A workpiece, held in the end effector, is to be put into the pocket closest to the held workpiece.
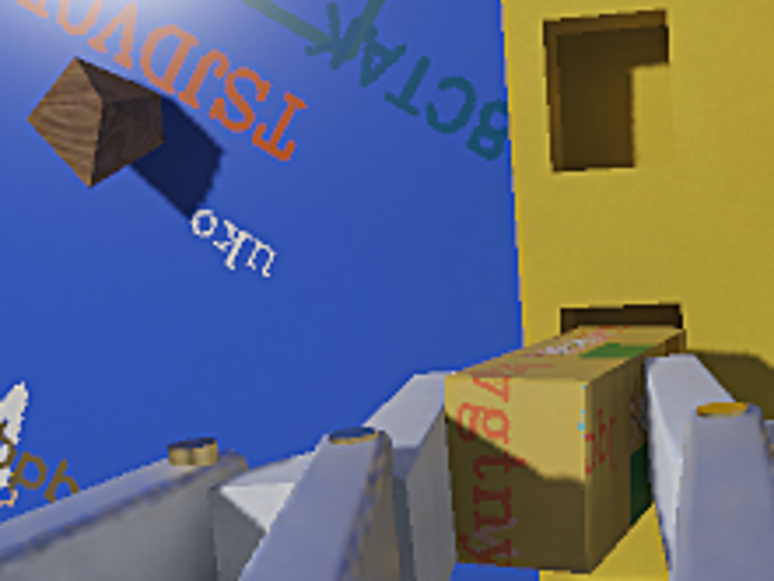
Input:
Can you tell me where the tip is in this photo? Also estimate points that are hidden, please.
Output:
[634, 394]
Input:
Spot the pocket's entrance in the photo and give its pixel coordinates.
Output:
[624, 378]
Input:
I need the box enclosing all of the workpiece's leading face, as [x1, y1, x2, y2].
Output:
[585, 329, 684, 461]
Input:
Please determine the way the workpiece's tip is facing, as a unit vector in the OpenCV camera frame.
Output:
[0.34, -0.10, 0.94]
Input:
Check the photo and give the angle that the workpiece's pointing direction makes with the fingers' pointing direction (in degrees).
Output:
15°
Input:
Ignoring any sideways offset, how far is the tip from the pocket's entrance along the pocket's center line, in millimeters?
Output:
Unclear from nearly end-on: about 7 to 28 mm. A side view would settle it.
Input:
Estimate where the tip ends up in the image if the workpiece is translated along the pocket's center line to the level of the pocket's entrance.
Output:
[638, 380]
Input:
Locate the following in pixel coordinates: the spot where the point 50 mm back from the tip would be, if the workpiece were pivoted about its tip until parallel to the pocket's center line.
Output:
[613, 474]
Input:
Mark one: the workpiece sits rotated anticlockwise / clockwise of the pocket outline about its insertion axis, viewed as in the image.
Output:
clockwise
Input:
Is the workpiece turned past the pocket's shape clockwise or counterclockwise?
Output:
clockwise
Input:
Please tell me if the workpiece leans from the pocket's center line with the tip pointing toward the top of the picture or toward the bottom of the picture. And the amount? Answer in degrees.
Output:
Down, 1°
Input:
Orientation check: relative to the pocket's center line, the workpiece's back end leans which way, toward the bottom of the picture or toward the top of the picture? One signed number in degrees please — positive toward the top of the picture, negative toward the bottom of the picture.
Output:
1
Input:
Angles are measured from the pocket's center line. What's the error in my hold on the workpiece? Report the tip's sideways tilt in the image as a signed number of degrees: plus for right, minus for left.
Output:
10°
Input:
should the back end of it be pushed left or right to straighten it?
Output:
right
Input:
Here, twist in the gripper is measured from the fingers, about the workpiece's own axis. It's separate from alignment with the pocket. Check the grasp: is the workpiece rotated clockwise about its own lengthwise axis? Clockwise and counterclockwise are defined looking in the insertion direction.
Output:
Yes
